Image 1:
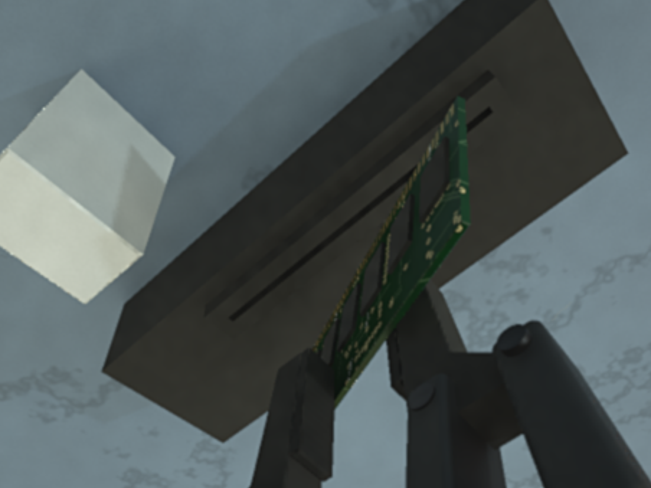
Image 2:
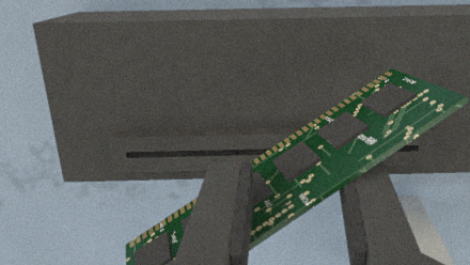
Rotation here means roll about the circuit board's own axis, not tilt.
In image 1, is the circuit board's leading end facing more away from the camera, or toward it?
Away
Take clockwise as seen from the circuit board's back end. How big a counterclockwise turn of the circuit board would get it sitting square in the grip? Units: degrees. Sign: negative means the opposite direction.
-28
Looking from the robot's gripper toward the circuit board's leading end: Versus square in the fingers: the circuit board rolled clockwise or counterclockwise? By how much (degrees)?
Counterclockwise, 28 degrees
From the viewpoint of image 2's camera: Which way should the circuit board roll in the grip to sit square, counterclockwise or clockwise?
Clockwise
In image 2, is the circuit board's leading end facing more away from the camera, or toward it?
Away
